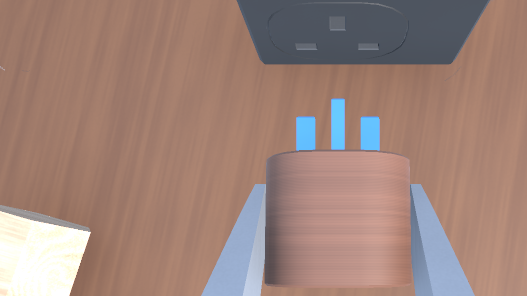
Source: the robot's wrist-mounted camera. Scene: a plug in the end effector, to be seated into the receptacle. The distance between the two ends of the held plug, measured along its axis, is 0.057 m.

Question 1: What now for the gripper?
It's lined up and straight, so slide it straight in.
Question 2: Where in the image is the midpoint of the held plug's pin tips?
[337, 109]
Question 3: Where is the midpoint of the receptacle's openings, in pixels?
[337, 34]
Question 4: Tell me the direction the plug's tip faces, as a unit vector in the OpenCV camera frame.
[0.00, -0.99, 0.11]
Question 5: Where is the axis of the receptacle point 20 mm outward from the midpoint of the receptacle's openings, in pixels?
[337, 92]
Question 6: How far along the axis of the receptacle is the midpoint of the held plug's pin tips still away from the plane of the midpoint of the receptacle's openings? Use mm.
25.5 mm
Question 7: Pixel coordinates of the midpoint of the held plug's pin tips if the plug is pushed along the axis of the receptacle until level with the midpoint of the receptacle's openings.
[337, 34]
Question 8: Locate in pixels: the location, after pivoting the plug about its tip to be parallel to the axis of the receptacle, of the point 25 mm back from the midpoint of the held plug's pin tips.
[337, 184]
